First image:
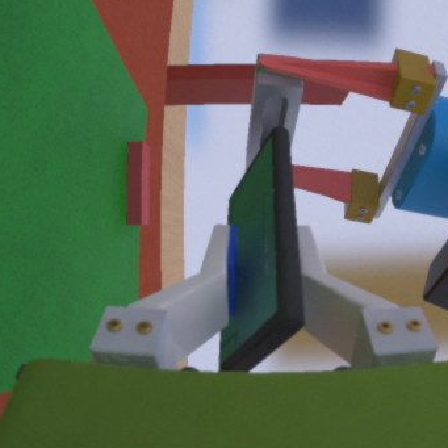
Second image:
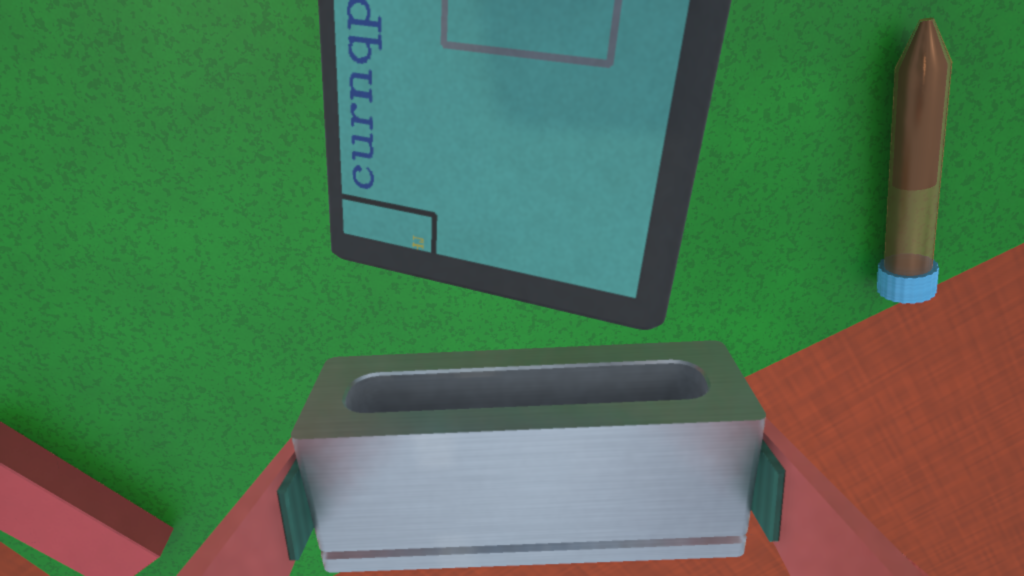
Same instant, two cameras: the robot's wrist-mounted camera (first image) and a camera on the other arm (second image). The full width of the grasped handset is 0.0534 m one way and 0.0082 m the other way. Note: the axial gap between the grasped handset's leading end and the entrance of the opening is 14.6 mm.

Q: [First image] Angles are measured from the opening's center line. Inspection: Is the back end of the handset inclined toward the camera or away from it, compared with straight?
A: The back end is inclined 7° toward the camera.

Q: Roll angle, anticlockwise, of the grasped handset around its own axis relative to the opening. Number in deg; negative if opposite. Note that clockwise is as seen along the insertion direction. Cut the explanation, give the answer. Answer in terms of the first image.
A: -21

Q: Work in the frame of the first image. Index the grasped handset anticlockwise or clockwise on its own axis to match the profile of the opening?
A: anticlockwise

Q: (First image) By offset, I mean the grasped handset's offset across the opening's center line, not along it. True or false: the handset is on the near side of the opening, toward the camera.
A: False

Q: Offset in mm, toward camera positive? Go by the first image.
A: -4.4 mm

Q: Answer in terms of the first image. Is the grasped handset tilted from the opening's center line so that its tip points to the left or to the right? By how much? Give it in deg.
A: left, 1 degree

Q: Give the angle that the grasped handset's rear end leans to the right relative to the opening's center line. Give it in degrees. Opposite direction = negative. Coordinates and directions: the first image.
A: +1

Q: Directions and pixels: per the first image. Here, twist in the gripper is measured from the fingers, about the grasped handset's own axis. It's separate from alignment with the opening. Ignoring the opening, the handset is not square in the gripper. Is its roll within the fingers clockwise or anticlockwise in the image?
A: Clockwise
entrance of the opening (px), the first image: [270, 140]
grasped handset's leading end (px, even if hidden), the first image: [256, 167]
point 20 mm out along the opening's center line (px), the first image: [270, 169]
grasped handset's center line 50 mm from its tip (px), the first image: [256, 249]
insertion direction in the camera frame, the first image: [-0.03, -0.77, 0.64]
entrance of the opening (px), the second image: [525, 385]
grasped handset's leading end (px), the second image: [488, 283]
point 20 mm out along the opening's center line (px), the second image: [520, 266]
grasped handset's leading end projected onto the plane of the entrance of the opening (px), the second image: [493, 364]
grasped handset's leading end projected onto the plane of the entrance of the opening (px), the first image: [257, 146]
